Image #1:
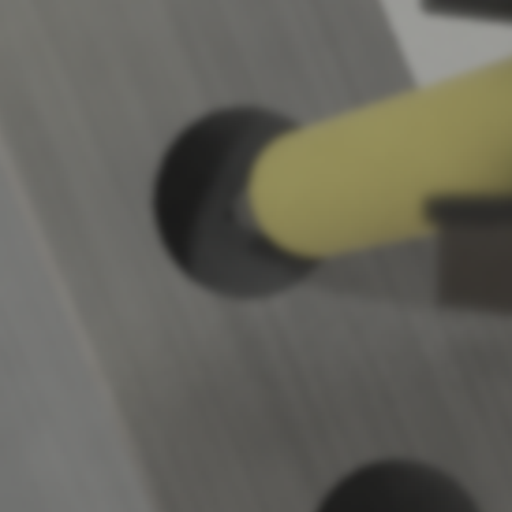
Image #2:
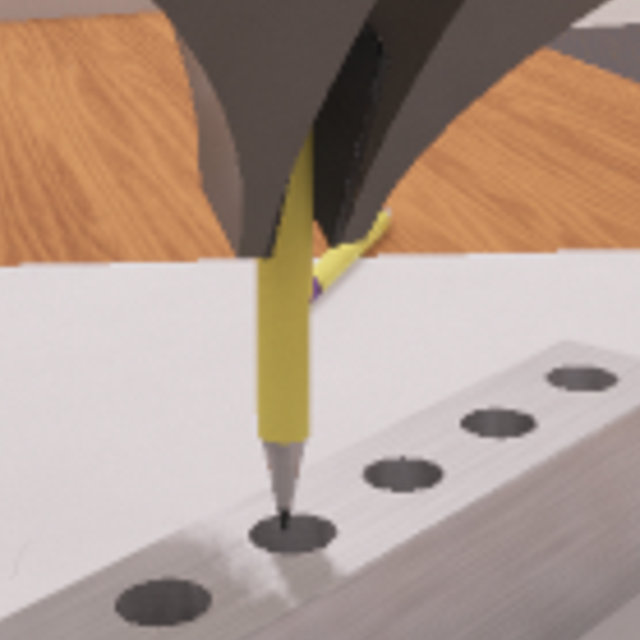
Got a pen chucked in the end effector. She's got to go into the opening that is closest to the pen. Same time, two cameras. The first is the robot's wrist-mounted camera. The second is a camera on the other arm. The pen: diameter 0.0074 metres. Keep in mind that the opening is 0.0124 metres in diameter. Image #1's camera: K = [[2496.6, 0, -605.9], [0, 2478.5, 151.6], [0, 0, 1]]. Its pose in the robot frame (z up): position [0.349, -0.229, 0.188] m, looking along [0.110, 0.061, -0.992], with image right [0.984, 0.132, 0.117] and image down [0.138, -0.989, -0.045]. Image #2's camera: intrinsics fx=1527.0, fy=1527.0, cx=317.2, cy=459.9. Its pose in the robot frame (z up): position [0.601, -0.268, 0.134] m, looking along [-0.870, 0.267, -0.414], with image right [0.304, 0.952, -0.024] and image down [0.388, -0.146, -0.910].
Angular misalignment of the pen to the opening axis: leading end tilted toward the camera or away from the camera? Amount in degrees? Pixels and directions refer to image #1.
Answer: away, 5°
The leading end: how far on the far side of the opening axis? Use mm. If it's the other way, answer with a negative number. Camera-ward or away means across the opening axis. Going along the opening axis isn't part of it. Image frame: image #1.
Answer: -1.1
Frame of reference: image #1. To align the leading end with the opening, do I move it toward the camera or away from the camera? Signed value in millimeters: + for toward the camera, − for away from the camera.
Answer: -1.1
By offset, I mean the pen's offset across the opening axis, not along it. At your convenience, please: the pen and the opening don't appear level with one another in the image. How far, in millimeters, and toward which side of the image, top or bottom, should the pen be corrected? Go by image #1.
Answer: Toward the top, 0.8 mm
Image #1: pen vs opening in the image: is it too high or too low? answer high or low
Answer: low
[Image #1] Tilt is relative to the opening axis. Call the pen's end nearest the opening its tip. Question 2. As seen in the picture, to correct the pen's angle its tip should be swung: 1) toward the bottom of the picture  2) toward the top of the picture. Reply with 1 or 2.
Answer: 2
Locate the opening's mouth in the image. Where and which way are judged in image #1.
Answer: [245, 202]
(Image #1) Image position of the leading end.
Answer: [231, 215]
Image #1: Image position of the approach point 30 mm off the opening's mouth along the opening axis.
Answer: [511, 188]
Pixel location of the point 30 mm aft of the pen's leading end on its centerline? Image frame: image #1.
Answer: [436, 158]
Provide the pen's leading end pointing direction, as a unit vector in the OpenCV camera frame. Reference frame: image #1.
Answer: [-0.02, 0.12, 0.99]
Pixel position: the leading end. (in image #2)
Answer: [284, 530]
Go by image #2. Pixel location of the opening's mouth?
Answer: [292, 533]
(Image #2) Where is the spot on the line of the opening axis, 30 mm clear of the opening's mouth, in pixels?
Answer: [285, 327]
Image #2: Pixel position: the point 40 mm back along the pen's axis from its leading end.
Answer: [283, 242]
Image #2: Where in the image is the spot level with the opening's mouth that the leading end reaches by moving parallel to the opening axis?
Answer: [284, 531]
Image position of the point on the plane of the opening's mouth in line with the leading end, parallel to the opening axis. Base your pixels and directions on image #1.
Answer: [230, 215]
